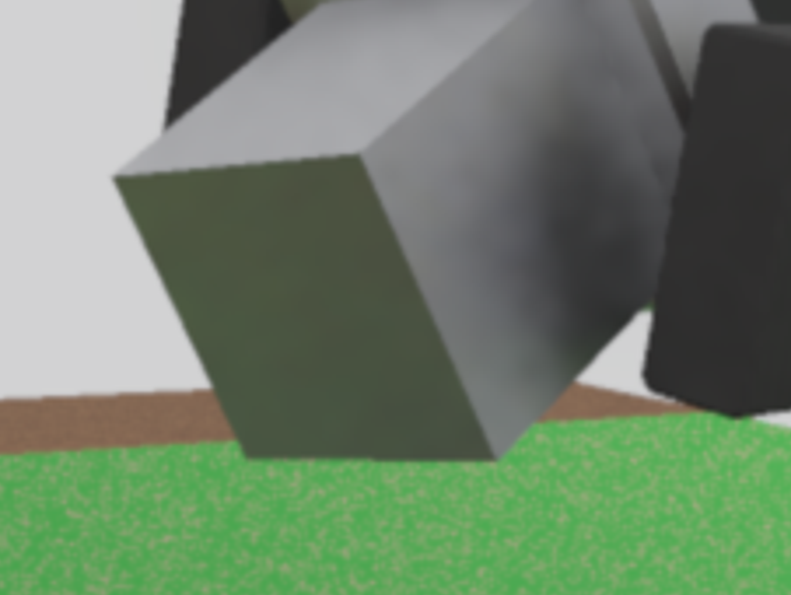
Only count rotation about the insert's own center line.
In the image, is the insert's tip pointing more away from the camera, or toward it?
Toward
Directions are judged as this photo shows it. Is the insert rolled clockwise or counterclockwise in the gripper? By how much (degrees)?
Counterclockwise, 16°
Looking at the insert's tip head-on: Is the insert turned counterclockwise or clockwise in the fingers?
Counterclockwise
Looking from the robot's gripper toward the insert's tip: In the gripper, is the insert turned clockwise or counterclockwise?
Clockwise
